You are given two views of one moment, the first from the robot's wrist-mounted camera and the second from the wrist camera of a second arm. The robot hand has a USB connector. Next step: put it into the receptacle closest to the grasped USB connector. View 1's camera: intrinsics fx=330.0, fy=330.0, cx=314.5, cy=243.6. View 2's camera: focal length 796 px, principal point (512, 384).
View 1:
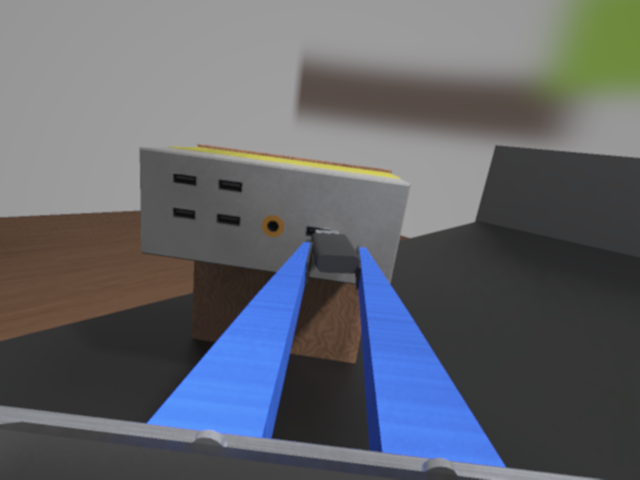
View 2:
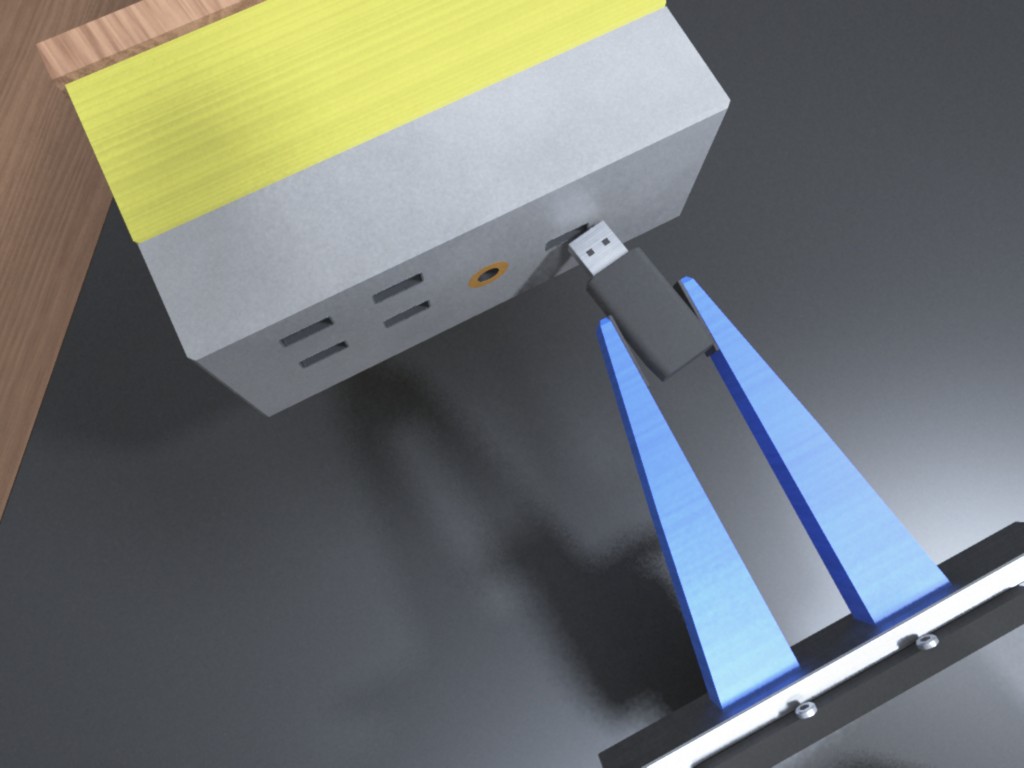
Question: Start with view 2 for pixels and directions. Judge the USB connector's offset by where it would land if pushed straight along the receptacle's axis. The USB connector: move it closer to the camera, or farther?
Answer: Closer

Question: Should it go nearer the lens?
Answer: Yes

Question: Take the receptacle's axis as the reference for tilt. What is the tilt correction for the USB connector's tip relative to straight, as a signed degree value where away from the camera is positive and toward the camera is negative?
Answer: +2°

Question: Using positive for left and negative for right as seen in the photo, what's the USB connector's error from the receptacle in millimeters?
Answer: -4.5 mm

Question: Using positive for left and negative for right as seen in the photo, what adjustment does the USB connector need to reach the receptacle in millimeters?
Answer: +4.5 mm

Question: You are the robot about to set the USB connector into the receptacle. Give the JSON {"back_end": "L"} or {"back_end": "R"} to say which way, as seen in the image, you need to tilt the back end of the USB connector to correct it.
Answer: {"back_end": "L"}

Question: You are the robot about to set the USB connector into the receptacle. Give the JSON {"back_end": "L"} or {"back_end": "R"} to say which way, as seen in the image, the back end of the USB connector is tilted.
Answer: {"back_end": "R"}

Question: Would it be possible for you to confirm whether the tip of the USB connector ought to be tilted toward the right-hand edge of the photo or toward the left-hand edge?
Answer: It ought to be tilted toward the right-hand edge.
